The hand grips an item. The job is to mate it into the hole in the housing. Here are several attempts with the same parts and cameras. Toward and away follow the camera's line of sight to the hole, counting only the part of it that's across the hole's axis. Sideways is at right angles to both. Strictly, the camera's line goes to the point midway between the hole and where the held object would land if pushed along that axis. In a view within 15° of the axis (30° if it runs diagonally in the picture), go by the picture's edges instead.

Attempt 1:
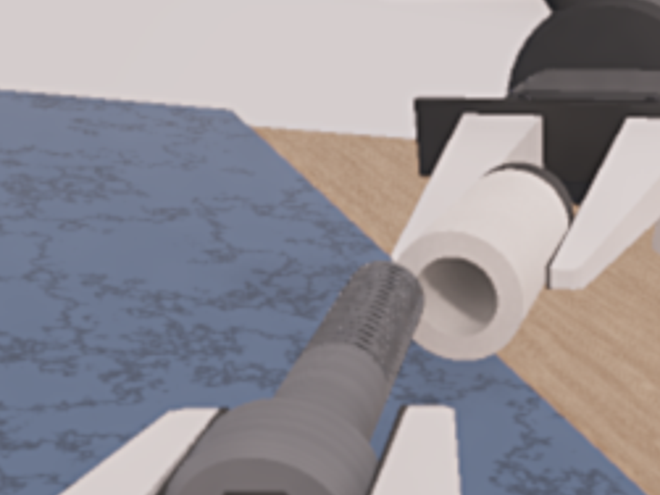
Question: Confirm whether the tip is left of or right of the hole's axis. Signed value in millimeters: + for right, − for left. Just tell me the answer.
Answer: -10
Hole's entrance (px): (456, 297)

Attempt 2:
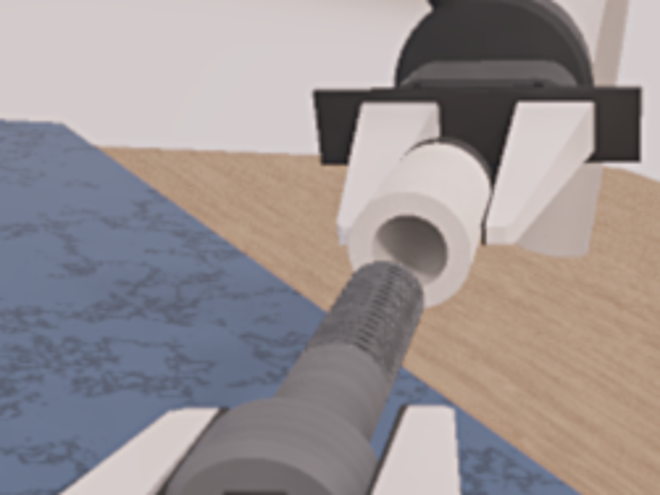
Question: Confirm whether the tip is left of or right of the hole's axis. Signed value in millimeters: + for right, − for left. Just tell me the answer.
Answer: 0
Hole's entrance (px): (410, 251)

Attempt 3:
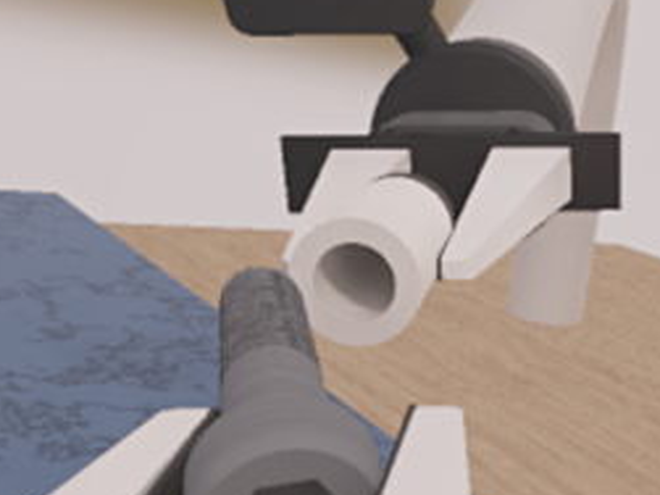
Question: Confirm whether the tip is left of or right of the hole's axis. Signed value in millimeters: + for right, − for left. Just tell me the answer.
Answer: -11
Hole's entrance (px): (354, 283)

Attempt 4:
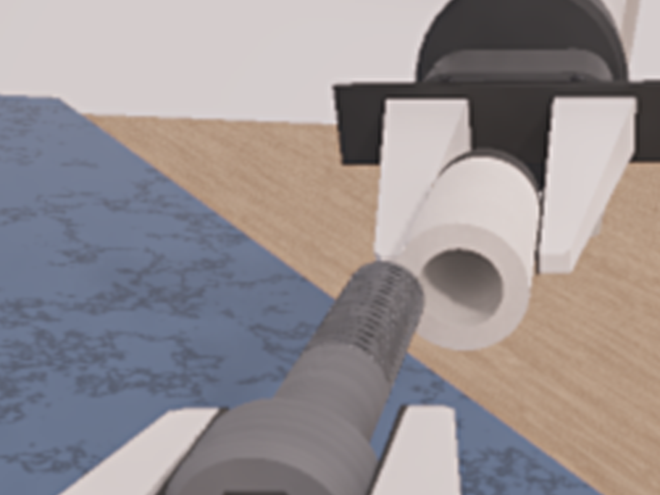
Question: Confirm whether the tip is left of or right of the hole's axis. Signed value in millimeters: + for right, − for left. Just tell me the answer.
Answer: -10
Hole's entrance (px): (461, 288)

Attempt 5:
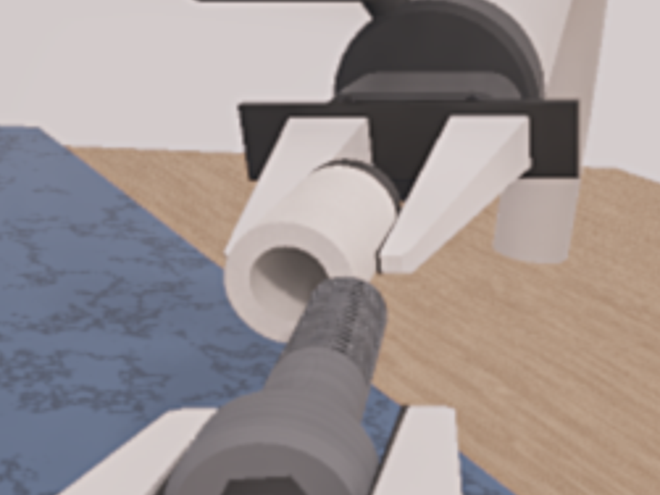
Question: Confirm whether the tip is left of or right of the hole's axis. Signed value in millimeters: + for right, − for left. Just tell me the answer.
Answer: 12
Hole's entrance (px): (290, 284)

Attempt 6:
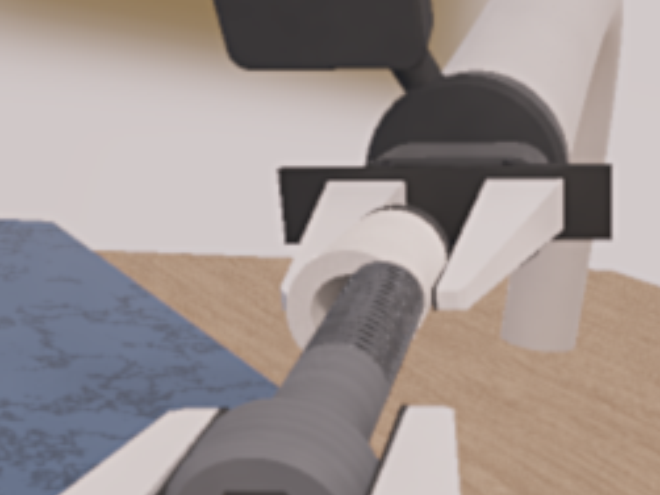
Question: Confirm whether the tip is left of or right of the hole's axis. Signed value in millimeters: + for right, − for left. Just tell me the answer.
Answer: 8
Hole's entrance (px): (351, 313)

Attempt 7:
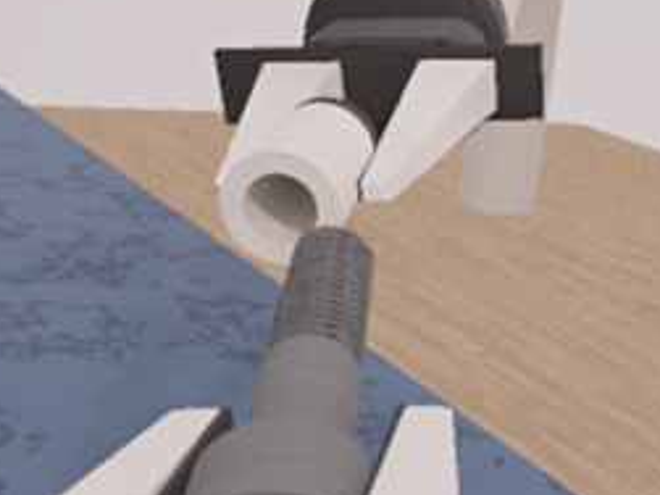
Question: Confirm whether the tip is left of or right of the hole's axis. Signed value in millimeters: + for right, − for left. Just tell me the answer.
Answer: 15
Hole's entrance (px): (280, 209)

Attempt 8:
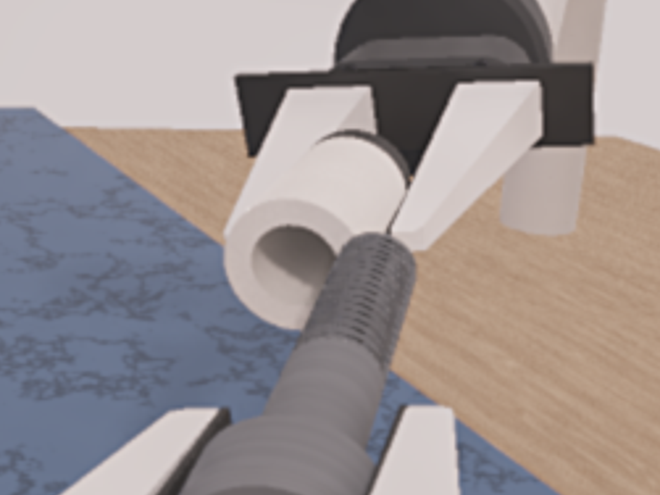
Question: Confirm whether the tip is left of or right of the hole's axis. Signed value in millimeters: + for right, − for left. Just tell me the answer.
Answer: 12
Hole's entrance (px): (295, 266)
